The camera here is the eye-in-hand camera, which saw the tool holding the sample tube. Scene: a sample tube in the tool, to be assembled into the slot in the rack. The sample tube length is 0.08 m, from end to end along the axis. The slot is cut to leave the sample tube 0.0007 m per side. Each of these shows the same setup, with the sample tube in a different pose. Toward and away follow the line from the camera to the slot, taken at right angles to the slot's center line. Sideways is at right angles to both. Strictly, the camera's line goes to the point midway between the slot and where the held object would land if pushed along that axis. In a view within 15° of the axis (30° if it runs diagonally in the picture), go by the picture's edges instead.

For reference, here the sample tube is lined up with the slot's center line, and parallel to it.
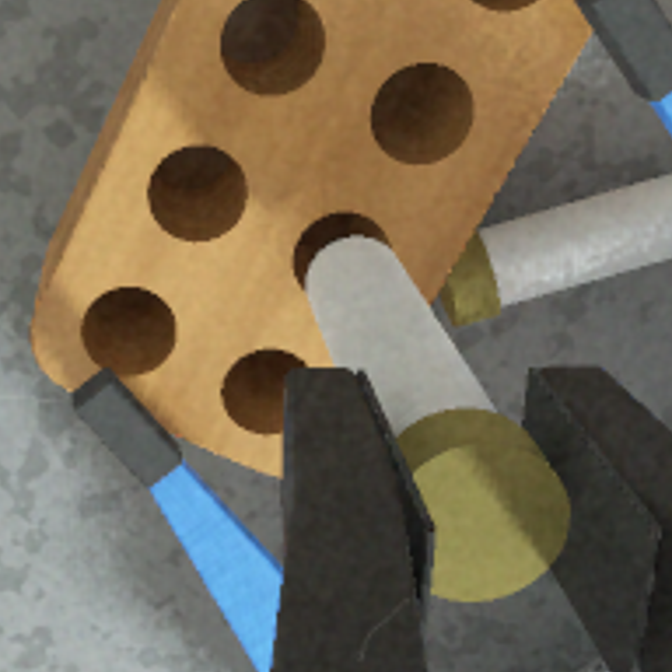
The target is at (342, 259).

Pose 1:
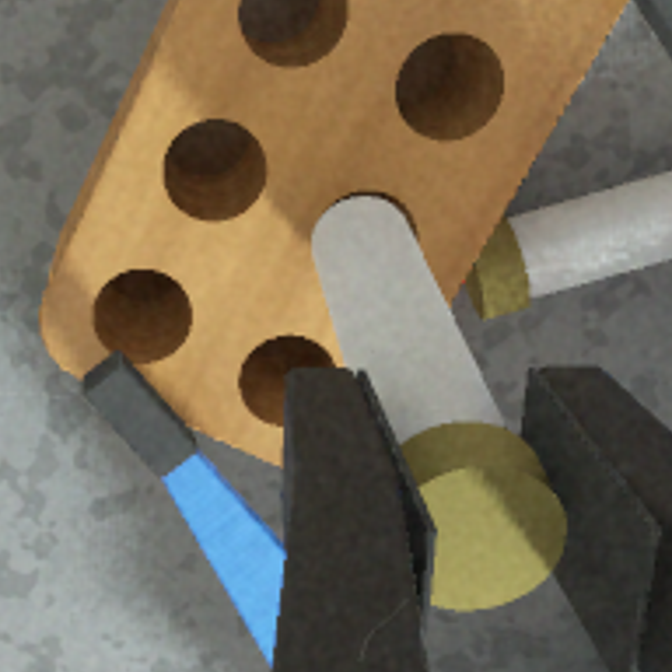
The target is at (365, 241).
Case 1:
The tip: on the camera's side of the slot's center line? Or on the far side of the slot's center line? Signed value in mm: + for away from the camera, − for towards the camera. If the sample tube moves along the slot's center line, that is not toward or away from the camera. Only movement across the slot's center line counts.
-2.1
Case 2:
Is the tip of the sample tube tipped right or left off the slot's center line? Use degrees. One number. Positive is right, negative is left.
4.1
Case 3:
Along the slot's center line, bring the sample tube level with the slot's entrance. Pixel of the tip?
(355, 233)
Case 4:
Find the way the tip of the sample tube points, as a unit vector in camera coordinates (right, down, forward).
[0.02, -0.46, 0.89]

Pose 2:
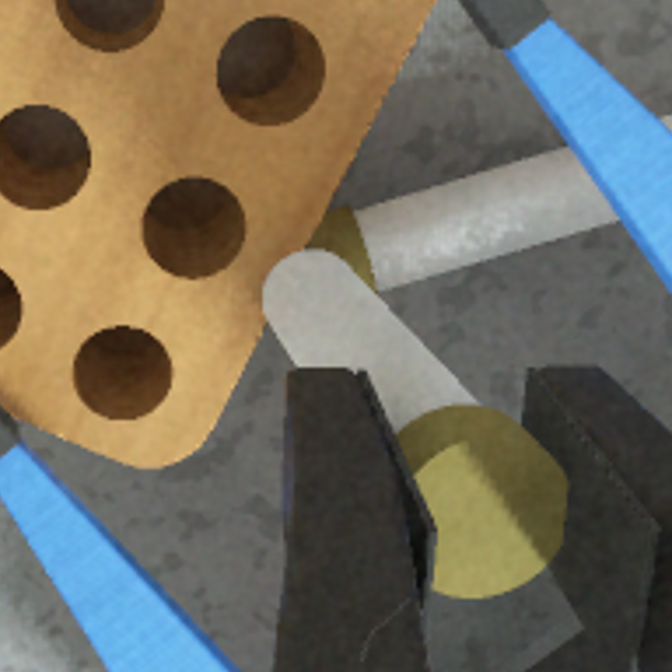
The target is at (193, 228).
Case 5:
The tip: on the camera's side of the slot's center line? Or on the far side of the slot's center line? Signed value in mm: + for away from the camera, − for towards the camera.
17.6
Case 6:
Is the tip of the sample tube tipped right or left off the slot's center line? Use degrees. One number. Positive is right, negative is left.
-4.5
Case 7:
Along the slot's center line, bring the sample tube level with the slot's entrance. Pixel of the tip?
(307, 292)
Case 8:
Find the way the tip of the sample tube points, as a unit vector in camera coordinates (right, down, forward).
[-0.08, -0.32, 0.94]

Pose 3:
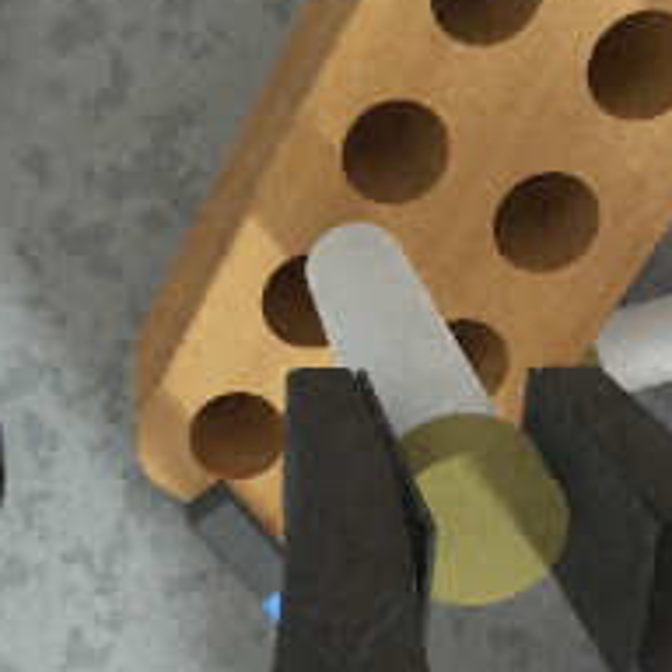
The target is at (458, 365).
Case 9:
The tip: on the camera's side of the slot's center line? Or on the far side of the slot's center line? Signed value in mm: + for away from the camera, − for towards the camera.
-25.7
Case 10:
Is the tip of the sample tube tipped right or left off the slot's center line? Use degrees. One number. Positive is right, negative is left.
0.8
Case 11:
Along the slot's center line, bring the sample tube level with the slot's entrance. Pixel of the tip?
(353, 265)
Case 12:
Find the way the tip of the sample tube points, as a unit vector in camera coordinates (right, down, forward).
[0.02, -0.39, 0.92]

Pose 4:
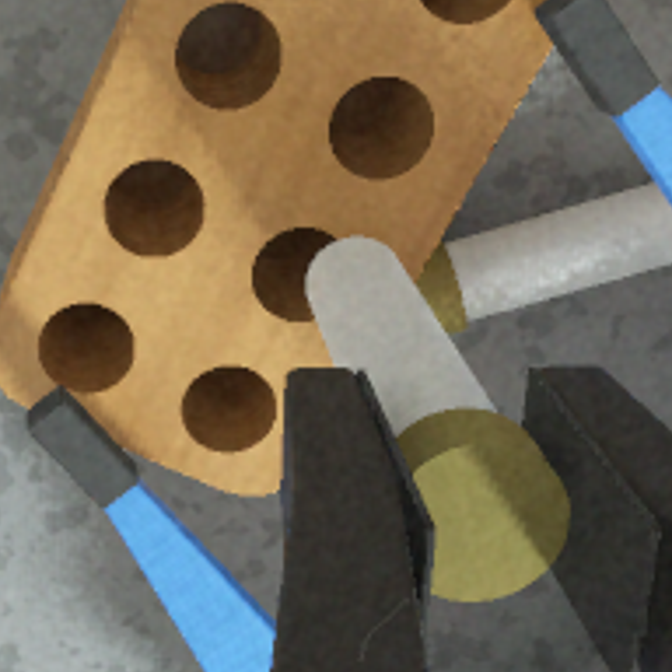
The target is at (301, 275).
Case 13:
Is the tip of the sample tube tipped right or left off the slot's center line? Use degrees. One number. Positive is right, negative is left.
0.0
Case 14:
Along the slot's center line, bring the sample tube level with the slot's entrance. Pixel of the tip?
(346, 267)
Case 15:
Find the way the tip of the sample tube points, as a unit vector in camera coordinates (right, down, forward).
[0.02, -0.36, 0.93]

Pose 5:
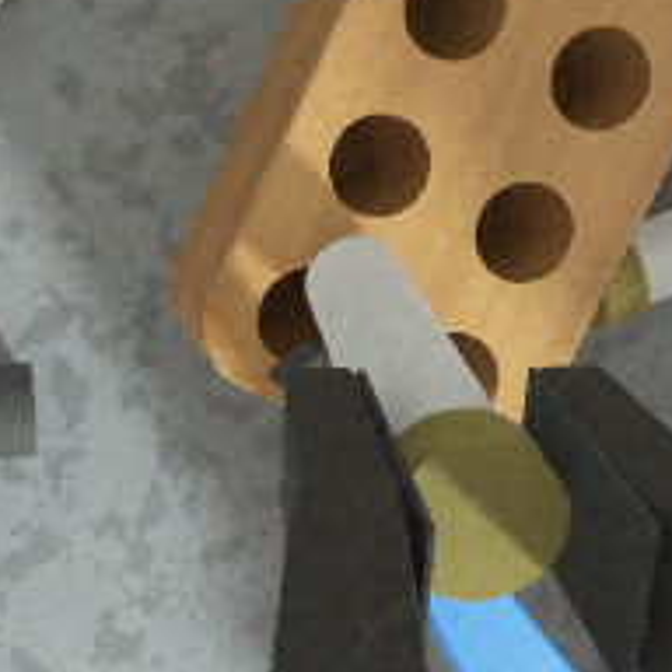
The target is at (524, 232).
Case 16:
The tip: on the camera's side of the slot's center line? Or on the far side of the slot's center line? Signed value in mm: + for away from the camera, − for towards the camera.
-25.7
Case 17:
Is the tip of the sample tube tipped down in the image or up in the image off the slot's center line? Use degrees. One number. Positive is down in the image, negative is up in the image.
-11.4
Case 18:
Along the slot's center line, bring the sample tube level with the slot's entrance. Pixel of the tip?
(348, 278)
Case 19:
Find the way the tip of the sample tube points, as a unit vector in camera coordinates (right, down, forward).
[0.02, -0.36, 0.93]
